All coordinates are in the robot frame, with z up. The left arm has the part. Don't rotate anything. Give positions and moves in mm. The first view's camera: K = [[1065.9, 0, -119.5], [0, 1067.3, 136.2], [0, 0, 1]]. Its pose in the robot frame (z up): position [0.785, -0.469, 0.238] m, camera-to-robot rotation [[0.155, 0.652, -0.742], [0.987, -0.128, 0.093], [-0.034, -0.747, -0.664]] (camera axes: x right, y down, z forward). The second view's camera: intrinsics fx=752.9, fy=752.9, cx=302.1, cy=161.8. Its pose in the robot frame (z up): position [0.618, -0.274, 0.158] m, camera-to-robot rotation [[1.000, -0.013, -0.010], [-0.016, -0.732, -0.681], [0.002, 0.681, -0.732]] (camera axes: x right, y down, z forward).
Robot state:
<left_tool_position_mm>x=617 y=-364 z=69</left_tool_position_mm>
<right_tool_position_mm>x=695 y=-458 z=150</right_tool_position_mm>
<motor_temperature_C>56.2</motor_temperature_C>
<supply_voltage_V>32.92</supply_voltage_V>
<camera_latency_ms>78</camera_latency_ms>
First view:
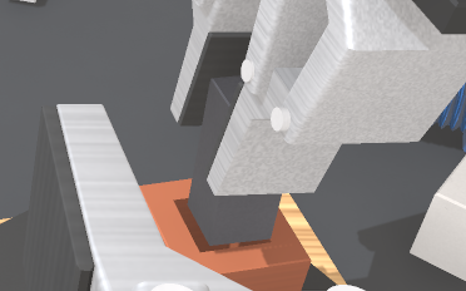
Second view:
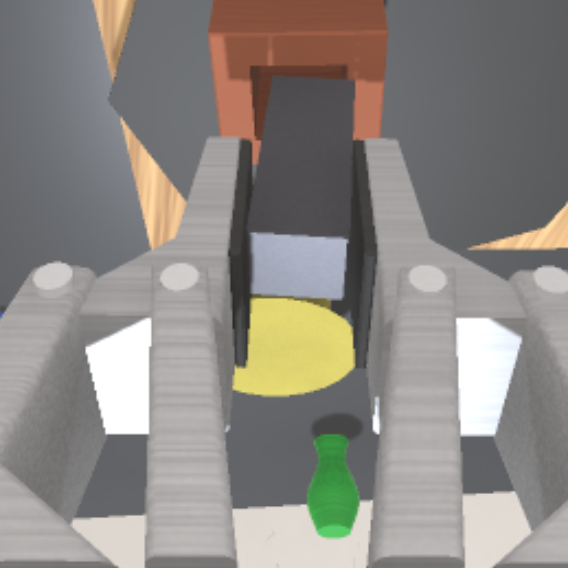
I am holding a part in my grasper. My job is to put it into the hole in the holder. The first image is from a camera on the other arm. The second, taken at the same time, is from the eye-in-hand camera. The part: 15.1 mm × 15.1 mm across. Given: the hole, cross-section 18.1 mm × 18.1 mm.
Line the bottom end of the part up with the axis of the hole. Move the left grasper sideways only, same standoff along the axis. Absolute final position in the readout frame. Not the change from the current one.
x=614 y=-364 z=69
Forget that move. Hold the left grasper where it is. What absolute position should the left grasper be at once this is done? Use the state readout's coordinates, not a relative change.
x=617 y=-364 z=69
